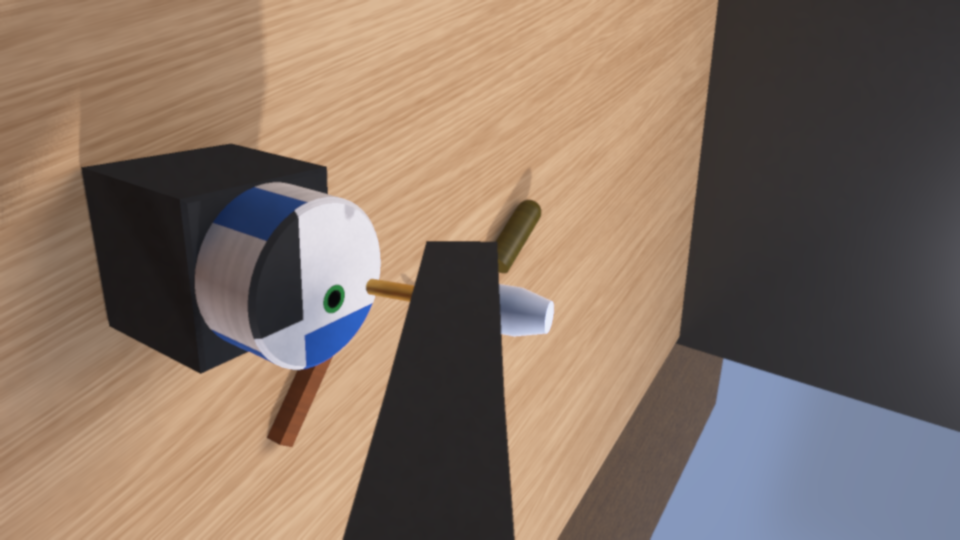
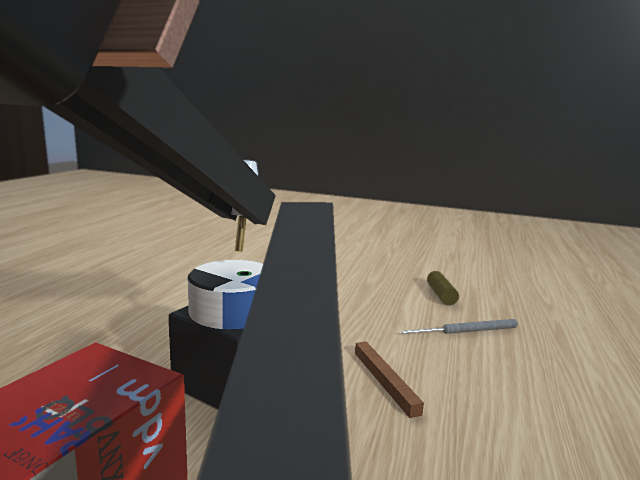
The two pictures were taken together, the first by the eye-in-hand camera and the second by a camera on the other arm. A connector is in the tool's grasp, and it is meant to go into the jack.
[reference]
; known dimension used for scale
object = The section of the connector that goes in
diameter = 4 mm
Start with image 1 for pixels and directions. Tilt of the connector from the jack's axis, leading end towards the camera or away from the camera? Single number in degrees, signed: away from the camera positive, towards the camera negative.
-9
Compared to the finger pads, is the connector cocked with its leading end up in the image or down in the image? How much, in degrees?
1° down
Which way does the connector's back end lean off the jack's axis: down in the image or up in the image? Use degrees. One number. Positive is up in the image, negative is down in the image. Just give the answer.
+9
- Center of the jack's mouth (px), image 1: [334, 299]
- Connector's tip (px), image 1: [368, 286]
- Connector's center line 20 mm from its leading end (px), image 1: [445, 299]
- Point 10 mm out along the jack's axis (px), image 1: [364, 310]
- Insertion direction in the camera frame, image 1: [-0.83, -0.26, 0.49]
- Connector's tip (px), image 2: [238, 251]
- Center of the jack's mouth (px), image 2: [244, 273]
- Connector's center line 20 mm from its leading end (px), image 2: [243, 211]
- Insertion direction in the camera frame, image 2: [-0.05, 0.96, 0.28]
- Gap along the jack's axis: 9.4 mm
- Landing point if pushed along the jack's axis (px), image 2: [238, 270]
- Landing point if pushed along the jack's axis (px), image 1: [339, 276]
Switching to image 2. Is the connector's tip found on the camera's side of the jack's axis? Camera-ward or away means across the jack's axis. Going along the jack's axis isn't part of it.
No
